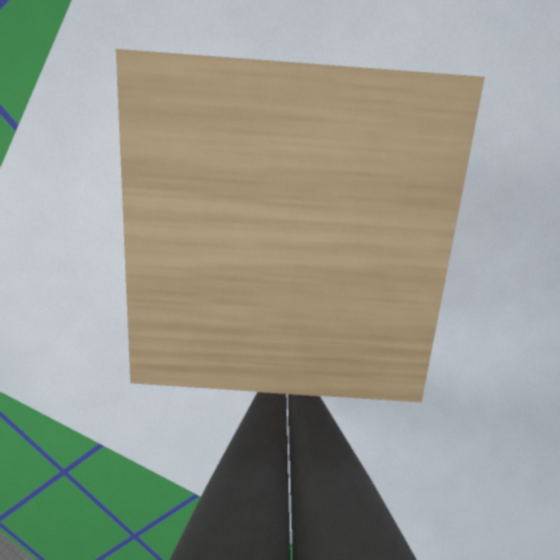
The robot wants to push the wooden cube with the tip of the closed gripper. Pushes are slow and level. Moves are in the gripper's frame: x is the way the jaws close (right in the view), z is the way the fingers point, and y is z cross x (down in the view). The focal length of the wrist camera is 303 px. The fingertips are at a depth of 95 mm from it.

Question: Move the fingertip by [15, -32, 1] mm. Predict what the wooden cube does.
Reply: It slides, and turns counterclockwise by about 15° (seen from above).

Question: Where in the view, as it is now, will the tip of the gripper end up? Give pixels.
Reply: [335, 289]

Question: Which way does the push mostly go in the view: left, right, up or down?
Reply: up

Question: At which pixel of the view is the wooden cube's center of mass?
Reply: [285, 235]

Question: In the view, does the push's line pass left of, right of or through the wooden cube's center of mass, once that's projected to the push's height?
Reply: Right of it
